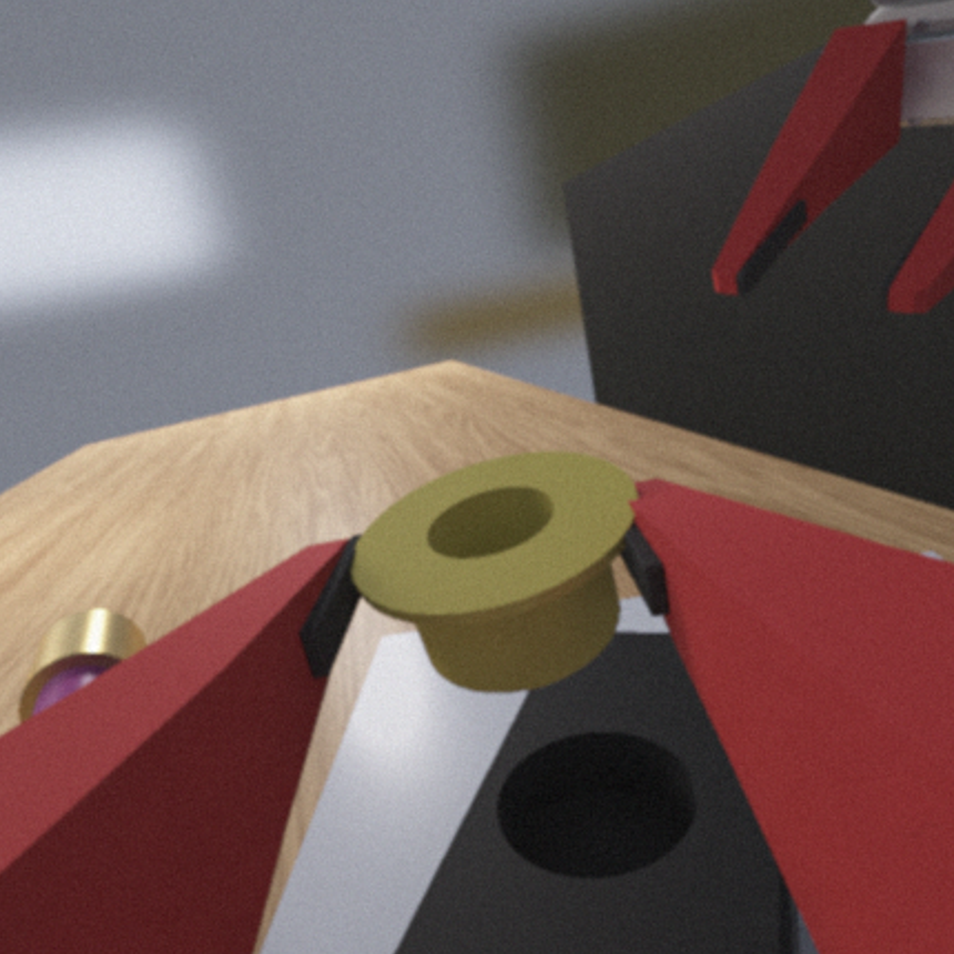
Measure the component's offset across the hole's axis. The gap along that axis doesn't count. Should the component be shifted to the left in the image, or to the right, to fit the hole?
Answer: It should be shifted to the right.
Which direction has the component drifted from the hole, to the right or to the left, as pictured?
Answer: It has drifted to the left.
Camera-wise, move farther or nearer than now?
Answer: Nearer
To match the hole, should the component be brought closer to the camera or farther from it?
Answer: Closer
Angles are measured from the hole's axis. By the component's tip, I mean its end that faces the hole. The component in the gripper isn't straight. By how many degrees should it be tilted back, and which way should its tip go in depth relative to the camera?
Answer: 9.7°, tip toward the camera
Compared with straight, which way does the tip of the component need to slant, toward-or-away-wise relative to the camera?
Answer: Toward the camera
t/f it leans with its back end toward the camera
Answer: true
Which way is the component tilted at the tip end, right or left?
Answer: Right
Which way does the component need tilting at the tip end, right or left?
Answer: Left
